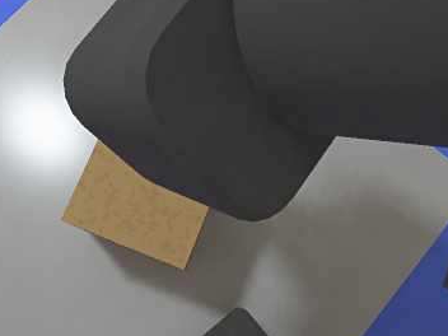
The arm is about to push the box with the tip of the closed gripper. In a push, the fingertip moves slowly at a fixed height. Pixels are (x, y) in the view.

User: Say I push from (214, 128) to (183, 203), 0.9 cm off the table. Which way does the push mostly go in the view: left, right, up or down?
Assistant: down

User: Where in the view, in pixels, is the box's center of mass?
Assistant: (149, 203)

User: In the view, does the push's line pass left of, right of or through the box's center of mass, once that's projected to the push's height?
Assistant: Right of it

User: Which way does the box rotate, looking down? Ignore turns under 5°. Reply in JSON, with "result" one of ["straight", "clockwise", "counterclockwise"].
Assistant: {"result": "clockwise"}
